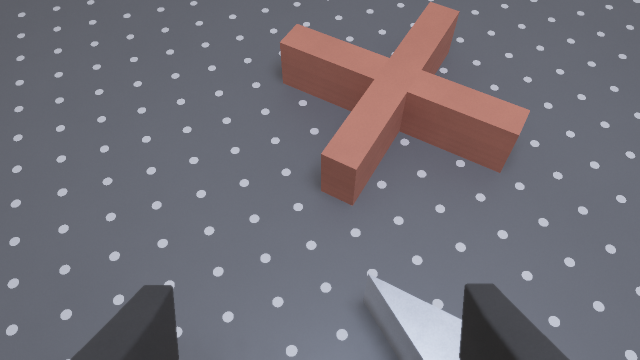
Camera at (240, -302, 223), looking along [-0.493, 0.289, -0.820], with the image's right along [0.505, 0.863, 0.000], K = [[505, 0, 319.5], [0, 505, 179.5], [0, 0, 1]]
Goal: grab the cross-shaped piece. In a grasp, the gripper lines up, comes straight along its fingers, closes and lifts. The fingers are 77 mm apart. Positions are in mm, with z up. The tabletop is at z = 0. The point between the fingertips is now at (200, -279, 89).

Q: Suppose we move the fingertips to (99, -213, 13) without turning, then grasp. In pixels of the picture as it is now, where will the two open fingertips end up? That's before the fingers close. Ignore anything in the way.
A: (257, 148) and (402, 147)

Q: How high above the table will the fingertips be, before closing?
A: 13 mm

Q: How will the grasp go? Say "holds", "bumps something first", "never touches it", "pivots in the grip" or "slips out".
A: holds
